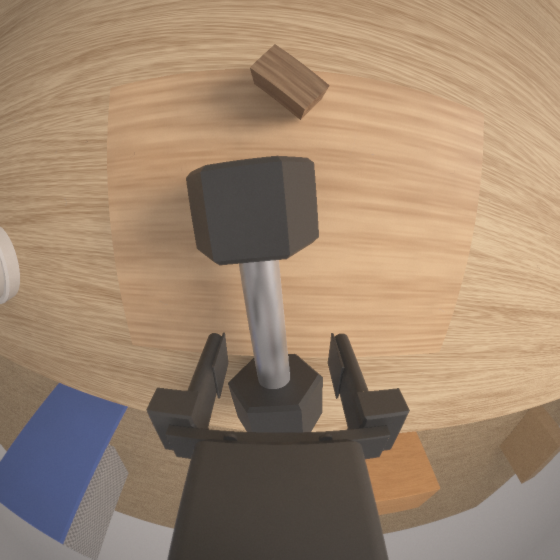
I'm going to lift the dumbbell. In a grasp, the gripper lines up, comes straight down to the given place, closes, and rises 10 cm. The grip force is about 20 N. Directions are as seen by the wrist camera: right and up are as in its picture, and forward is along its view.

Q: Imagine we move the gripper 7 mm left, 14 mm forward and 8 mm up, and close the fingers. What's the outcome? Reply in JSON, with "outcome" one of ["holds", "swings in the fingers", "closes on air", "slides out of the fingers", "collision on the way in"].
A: {"outcome": "slides out of the fingers"}

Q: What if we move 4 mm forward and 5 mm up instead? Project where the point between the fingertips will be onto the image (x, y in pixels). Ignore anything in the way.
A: (278, 339)

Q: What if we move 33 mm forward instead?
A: (278, 337)
